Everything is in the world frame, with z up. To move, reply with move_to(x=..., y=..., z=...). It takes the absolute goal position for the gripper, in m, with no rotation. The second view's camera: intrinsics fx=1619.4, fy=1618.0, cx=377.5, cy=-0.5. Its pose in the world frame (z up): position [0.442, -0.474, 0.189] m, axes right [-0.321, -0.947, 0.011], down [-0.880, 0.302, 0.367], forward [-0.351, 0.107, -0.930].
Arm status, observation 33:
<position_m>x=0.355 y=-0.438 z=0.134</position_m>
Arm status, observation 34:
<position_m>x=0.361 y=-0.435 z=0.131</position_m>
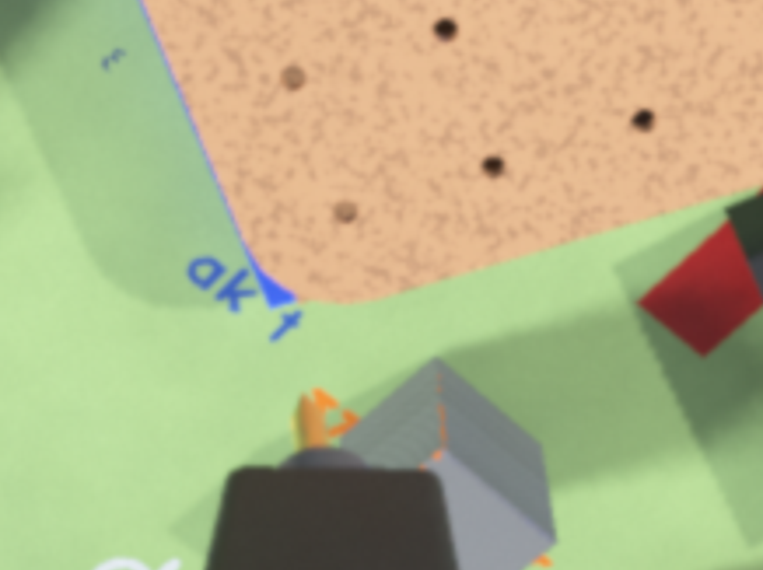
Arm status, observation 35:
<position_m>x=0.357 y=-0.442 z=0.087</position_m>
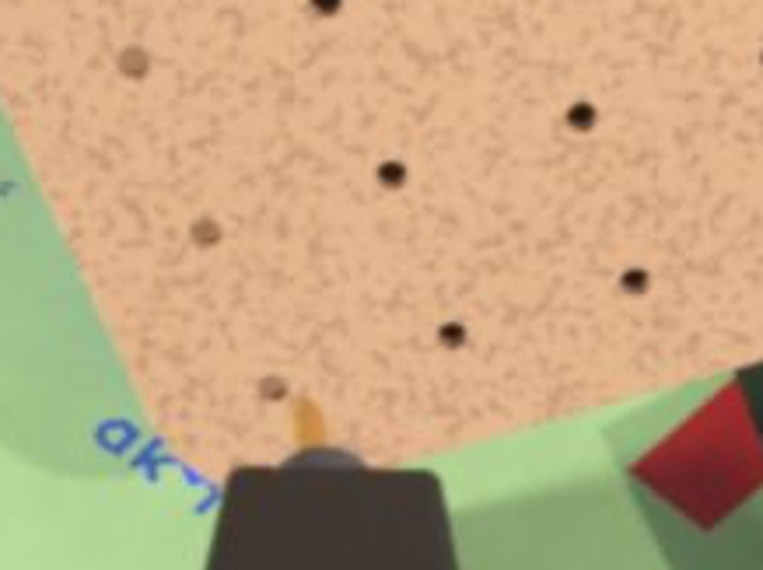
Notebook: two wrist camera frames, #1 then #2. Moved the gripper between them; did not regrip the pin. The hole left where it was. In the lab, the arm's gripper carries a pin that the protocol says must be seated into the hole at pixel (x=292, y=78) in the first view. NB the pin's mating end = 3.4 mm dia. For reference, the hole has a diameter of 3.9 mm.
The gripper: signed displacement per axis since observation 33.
x=0.002 y=-0.004 z=-0.047

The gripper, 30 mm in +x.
move_to(x=0.387, y=-0.442, z=0.087)
